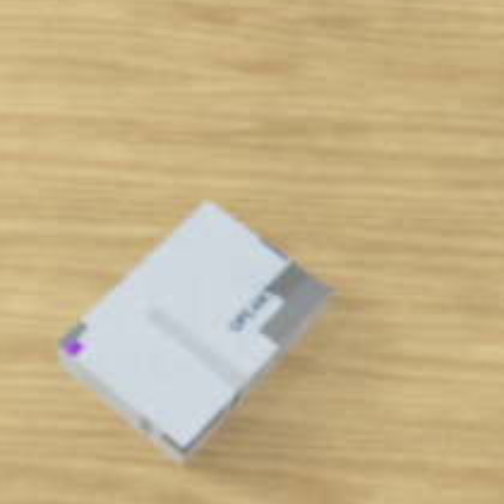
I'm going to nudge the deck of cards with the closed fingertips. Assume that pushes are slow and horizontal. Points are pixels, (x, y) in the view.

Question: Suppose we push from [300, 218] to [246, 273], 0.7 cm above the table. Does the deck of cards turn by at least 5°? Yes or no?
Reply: No
